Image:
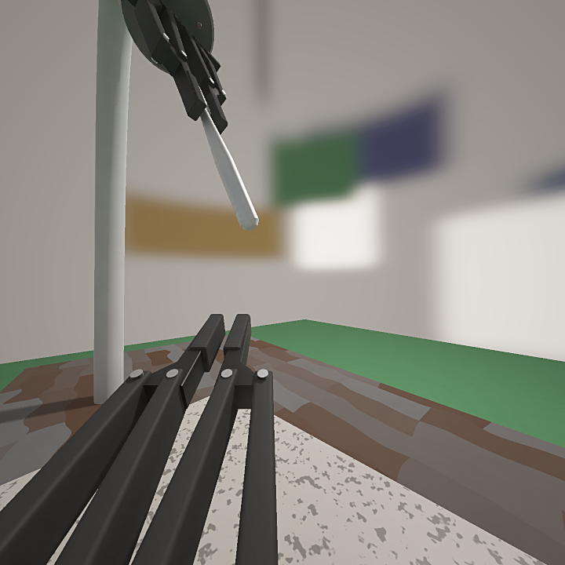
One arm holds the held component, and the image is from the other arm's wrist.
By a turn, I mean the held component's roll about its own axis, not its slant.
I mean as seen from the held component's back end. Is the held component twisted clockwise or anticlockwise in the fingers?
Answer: Anticlockwise
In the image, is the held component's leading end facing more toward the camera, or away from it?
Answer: Toward
